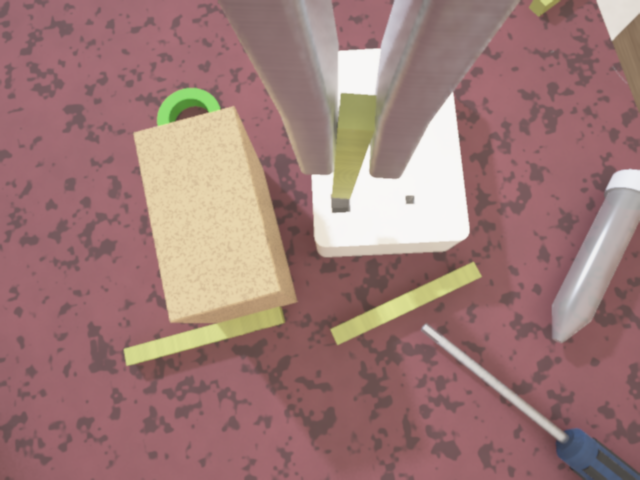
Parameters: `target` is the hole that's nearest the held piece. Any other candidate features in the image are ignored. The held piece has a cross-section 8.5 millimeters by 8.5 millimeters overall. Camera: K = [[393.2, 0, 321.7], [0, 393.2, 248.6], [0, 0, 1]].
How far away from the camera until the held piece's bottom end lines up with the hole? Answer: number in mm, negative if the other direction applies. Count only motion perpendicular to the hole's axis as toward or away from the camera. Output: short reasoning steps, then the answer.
Tip at [341, 188], hole at [340, 203]
Gap along the axis ≈ 20.3 mm
Pushed straight in, it lands at [340, 202]
Its miss has a component of 0.6 px away from the camera
Scale that way ≈ 1.96 px/mm
Offset = 0.6 / 1.96 = 0.3 mm
Answer: -0.3

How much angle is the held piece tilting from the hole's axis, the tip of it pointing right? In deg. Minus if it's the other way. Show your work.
Tip at [341, 188]
50 mm back along its center line: [348, 154]
If it were straight, that would be at [344, 134]
The difference has a component of 5.0 px right
At about 3.19 px/mm, that's 5.0 / 3.19 = 1.6 mm
Its top leans asin(1.6 / 50) = 2° that way, so its tip points left
Answer: -2

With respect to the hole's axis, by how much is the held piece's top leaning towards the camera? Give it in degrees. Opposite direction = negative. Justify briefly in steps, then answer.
If it were straight, the held piece would be seen about 20° from end-on
It's seen about 13° from end-on
Its top leans 20 - 13 = 7° towards the camera, so its tip points away from the camera
Answer: 7

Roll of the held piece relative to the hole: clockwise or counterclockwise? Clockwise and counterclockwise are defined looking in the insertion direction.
clockwise
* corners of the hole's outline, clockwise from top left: [330, 194], [350, 193], [351, 212], [331, 213]
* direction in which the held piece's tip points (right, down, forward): [0.01, 0.06, 1.00]
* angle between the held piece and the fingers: 12°
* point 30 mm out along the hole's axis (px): [342, 181]
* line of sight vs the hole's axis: 18°
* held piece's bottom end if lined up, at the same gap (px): [341, 189]
